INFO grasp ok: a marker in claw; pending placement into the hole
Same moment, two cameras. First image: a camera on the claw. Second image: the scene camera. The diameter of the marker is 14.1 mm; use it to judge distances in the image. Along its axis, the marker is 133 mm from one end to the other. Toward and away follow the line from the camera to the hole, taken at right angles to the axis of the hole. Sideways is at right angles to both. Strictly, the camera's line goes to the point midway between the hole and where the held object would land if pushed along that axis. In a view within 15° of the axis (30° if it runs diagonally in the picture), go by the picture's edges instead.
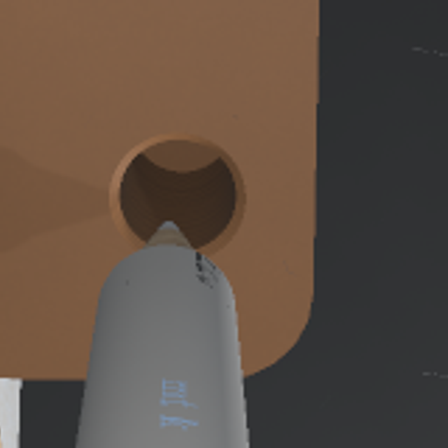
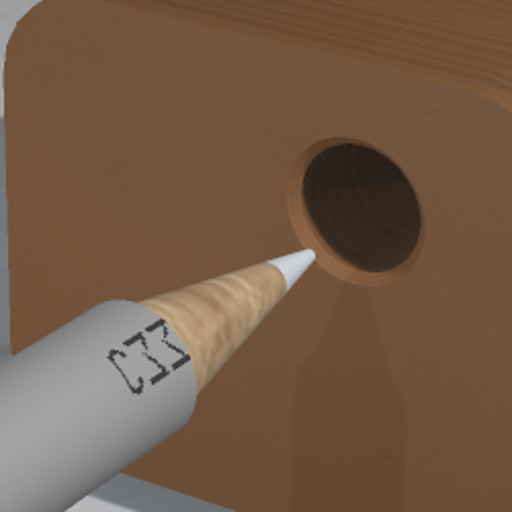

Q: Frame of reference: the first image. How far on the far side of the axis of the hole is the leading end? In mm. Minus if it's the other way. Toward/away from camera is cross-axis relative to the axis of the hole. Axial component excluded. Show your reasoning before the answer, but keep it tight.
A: The first image: leading end at x=168, y=226, hole at x=177, y=199
The second image: leading end at x=309, y=255, hole at x=354, y=212
Let g be the gap along the axis, d the offset away from the first image's camera, and s the offset to the right in the first image
s ≈ -0.8 mm
In the first image it looks 3.3 mm out along the axis: 0.3 g + 0.96 d + 0.01 s = 3.3
In the second image it looks 6.4 mm out along the axis: 0.62 g - 0.53 d - 0.58 s = 6.4
Solving: g = 9.9 mm, d = 0.4 mm
Final answer: 0.4
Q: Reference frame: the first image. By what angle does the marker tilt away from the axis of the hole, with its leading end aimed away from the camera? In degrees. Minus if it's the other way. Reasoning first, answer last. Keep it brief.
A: Leading end at x=168, y=226
50 mm back along its center line: x=164, y=385
If it were straight, that would be at x=155, y=399
The difference has a component of 14.4 px toward the camera
At about 10.31 px/mm, that's 14.4 / 10.31 = 1.4 mm
Its tail end leans asin(1.4 / 50) = 2° that way, so its leading end points away from the camera
Final answer: 2
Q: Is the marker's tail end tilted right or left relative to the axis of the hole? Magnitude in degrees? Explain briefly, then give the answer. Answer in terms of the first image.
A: Leading end at x=168, y=226
50 mm back along its center line: x=164, y=385
If it were straight, that would be at x=155, y=399
The difference has a component of 7.8 px right
At about 11.11 px/mm, that's 7.8 / 11.11 = 0.7 mm
Its tail end leans asin(0.7 / 50) = 1° that way, so its leading end points left
Final answer: 1° right
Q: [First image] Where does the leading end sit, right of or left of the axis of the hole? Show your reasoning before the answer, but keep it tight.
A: Leading end at x=168, y=226, hole at x=177, y=199
Gap along the axis ≈ 9.9 mm
Pushed straight in, it lands at x=170, y=201
Its miss has a component of 6.6 px left
Scale that way ≈ 7.93 px/mm
Offset = 6.6 / 7.93 = 0.8 mm
Final answer: left
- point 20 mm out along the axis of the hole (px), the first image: x=174, y=250
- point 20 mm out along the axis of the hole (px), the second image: x=254, y=284
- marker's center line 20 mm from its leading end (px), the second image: x=198, y=328
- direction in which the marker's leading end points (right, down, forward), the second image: [0.47, -0.29, 0.83]
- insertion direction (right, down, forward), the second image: [0.45, -0.31, 0.84]
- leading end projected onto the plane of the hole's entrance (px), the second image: x=357, y=220
